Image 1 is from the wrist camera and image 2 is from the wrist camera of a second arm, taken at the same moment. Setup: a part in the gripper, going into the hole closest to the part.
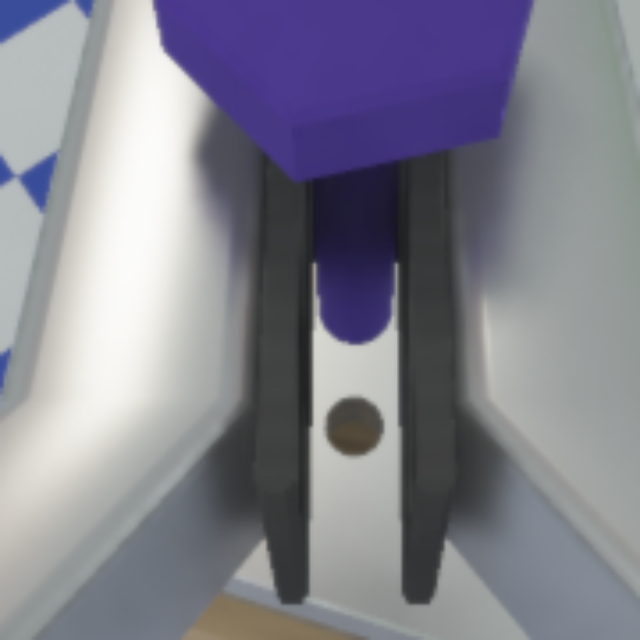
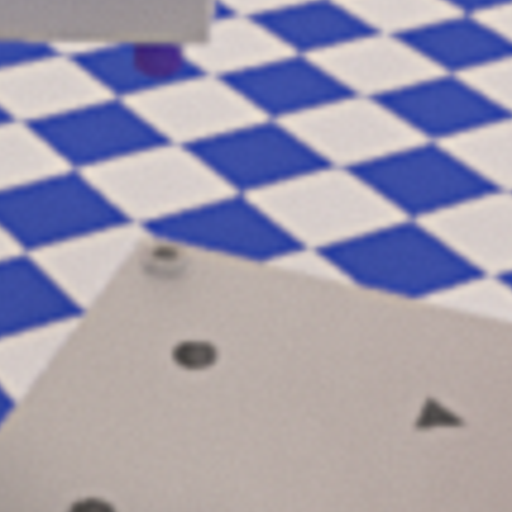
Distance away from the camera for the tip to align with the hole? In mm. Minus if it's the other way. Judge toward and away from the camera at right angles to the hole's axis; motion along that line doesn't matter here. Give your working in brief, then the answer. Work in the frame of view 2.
View 2: tip at [158, 68], hole at [194, 354]
View 1: tip at [355, 311], hole at [354, 426]
Let g be the gap along the axis, d the offset away from view 2's camera, and s the offset to the right in view 2
s ≈ -4.4 mm
In view 2 it looks 30.5 mm out along the axis: 0.78 g + 0.62 d + 0.01 s = 30.5
In view 1 it looks 0.1 mm across the axis (right is positive): -1.0 d - 0.09 s = 0.1
Solving: g = 38.9 mm, d = 0.3 mm
Final answer: -0.3
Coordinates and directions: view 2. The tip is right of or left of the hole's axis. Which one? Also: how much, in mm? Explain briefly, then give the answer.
Tip at [158, 68], hole at [194, 354]
Gap along the axis ≈ 38.6 mm
Pushed straight in, it lands at [157, 352]
Its miss has a component of 37.6 px left
Scale that way ≈ 8.56 px/mm
Offset = 37.6 / 8.56 = 4.4 mm
Final answer: 4.4 mm left
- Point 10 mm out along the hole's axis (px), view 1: [354, 389]
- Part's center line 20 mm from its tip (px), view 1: [355, 180]
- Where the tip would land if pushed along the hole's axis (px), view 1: [355, 475]
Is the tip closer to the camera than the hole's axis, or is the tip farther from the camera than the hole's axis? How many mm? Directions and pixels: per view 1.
4.4 mm closer
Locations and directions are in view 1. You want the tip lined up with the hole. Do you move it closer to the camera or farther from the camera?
Farther
